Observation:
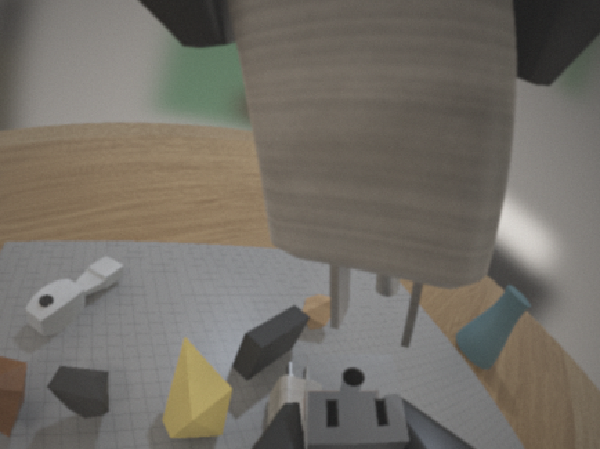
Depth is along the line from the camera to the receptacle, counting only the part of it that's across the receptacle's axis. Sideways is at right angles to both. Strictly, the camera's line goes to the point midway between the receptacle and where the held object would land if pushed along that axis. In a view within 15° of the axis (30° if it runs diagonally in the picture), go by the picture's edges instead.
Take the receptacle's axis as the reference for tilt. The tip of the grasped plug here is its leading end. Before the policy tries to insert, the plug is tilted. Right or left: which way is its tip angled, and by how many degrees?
Right, 5.2 degrees
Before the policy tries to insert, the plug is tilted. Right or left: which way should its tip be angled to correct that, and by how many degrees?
Left, 5.2 degrees
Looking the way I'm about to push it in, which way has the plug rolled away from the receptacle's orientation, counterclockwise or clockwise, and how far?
Clockwise, 24.8°.
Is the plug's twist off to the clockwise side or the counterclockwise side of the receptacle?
clockwise
